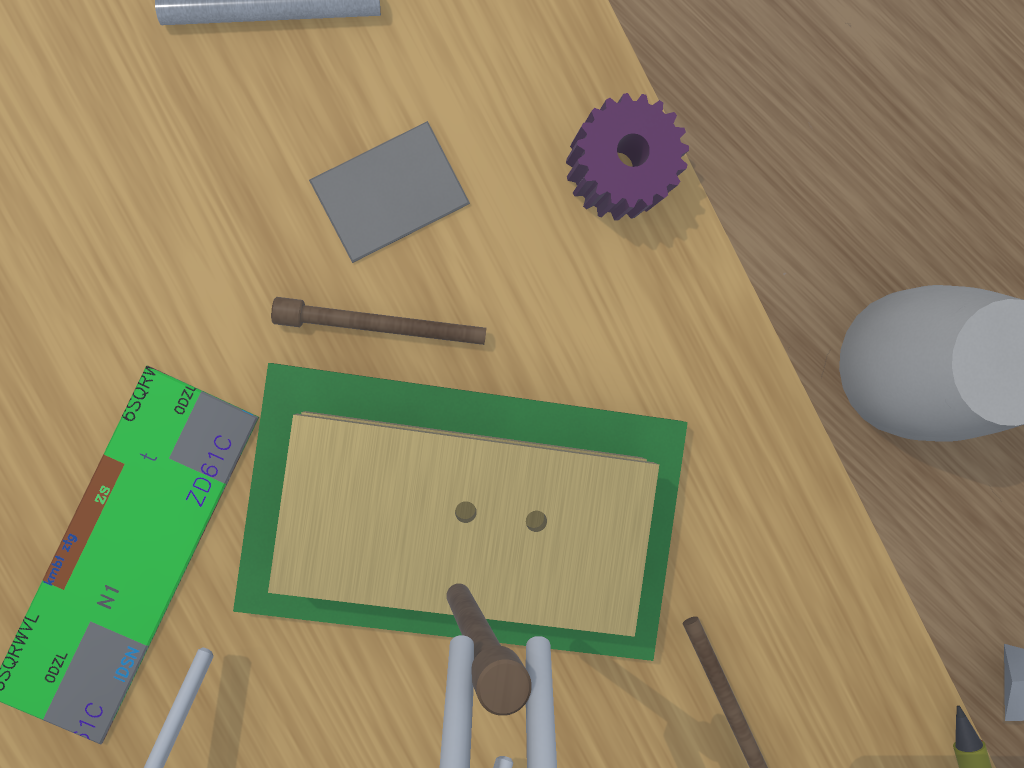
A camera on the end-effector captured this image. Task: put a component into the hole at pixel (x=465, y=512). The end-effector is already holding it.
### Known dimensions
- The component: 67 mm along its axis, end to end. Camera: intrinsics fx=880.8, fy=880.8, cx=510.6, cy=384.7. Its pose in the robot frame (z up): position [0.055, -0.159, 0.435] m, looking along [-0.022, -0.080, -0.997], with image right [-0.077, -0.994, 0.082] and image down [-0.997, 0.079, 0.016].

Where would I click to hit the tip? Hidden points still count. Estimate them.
(458, 595)

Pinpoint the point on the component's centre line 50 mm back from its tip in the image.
(489, 657)

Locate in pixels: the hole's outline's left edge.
(455, 512)

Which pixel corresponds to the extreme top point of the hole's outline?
(465, 501)

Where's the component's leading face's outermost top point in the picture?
(458, 583)

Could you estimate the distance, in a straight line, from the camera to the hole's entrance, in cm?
25.9 cm

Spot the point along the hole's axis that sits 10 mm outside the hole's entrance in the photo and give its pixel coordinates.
(466, 517)

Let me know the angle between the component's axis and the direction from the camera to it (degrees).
13.7°

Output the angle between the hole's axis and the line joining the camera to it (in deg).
9.3°

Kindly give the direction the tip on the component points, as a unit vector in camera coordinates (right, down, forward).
[-0.17, 0.02, 0.99]

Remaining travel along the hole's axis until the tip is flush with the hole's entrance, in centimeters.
Unclear when looking along the axis: about 5 to 7.7 cm. A side view would help.

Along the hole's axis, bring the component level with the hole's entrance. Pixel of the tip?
(454, 548)

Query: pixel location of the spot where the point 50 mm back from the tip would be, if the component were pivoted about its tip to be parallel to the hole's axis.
(464, 668)

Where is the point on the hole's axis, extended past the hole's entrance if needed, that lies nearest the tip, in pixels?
(472, 549)

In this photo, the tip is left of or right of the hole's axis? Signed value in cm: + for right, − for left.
-0.3

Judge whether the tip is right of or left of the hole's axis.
Left

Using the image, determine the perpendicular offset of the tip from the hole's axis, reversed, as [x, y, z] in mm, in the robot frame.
[10.3, -4.1, 0.0]

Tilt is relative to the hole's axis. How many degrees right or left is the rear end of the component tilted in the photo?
4.9° right.

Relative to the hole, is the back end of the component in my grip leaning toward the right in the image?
Yes

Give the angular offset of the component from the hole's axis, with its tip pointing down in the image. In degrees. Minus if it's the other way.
2.0

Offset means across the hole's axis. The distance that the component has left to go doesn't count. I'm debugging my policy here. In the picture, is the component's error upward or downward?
Downward

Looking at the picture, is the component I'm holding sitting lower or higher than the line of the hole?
lower

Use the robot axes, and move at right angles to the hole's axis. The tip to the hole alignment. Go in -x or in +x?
+x

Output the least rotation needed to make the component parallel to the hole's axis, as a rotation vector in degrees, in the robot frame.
[-5, -2, 0]

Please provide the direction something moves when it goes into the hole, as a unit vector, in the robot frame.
[0.00, 0.00, -1.00]
